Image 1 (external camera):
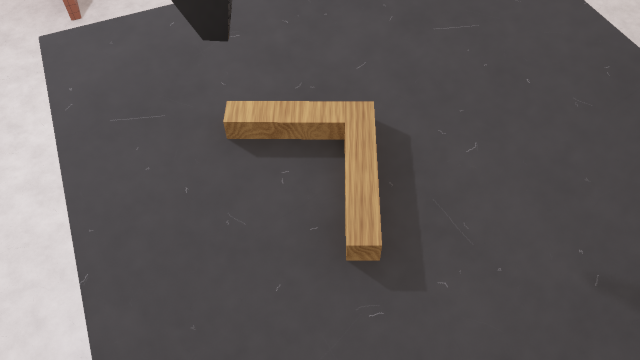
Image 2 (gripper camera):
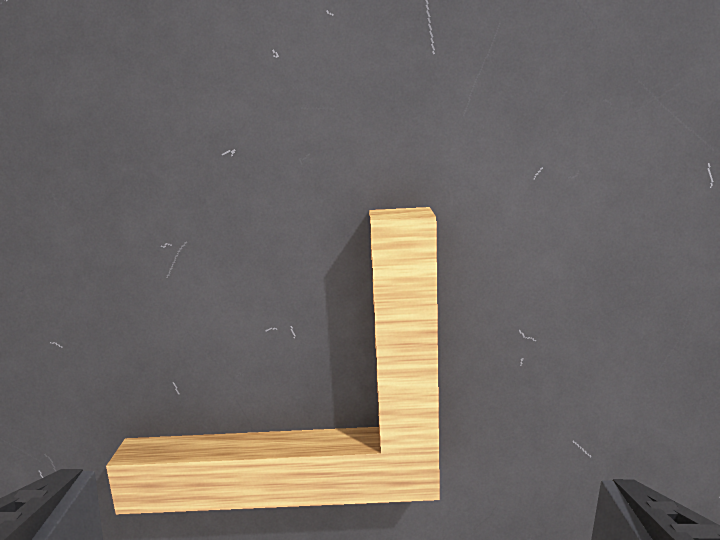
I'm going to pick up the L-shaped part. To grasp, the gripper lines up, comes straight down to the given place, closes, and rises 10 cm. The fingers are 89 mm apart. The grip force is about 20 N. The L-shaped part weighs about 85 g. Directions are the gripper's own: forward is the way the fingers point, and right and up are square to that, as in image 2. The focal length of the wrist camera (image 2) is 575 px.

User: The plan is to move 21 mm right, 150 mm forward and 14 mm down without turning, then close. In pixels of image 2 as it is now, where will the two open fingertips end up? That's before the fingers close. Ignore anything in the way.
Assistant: [299, 301] and [502, 306]

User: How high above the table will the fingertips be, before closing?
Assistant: 5 mm

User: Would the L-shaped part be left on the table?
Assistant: No

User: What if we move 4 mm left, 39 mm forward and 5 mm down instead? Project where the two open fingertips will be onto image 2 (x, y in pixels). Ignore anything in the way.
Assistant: [153, 415] and [512, 422]

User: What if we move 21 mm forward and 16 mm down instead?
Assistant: [147, 504] and [547, 511]

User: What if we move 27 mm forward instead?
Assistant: [152, 425] and [546, 432]

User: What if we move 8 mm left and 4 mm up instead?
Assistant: [52, 486] and [552, 495]
